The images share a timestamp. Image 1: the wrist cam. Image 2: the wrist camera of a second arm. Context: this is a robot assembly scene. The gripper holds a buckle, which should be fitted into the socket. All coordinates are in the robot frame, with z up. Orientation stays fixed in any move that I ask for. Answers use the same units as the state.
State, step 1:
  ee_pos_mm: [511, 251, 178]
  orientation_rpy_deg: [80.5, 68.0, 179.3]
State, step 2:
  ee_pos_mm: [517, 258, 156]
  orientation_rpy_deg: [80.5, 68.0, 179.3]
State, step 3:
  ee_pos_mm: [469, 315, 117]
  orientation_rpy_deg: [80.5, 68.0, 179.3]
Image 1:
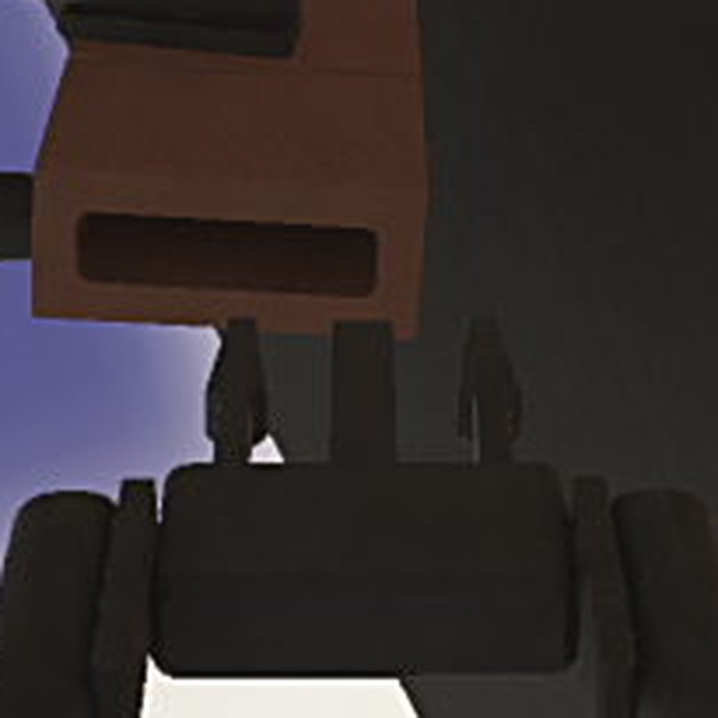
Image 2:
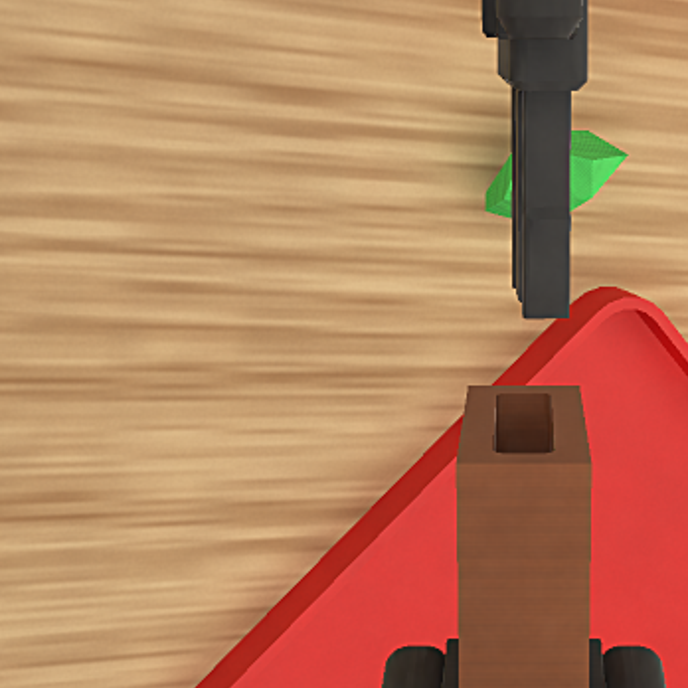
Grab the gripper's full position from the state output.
[469, 315, 117]
